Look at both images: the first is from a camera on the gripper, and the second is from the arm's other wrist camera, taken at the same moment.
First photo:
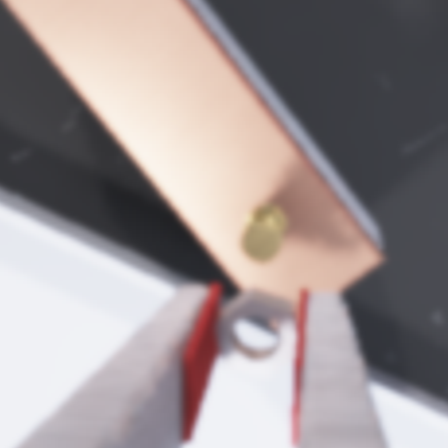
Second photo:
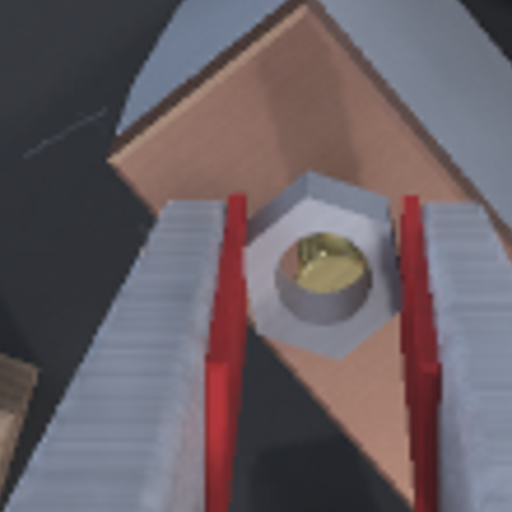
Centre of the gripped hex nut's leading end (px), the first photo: (260, 325)
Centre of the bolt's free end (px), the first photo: (260, 244)
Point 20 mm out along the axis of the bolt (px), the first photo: (251, 275)
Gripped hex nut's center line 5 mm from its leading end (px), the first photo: (257, 335)
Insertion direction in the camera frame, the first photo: [-0.02, -0.28, 0.96]
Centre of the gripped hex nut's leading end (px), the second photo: (323, 248)
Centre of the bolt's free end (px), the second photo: (336, 293)
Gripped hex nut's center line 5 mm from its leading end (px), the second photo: (323, 270)
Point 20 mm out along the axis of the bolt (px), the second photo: (336, 389)
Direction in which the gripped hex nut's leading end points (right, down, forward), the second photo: [0.00, -0.16, 0.99]
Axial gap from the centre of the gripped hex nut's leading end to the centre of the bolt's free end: 15 mm
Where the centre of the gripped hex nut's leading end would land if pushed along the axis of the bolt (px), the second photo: (324, 188)
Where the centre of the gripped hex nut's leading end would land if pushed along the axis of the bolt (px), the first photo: (265, 298)
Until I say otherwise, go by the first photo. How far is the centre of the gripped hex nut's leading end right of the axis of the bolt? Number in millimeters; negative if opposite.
3
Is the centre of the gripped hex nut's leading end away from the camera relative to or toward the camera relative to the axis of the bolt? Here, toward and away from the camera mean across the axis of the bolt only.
Away
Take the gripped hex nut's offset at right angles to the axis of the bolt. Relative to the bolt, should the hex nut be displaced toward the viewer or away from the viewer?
Toward the viewer
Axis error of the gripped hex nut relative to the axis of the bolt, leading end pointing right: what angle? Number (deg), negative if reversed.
0
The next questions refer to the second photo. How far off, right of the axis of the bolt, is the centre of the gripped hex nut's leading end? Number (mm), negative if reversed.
-1
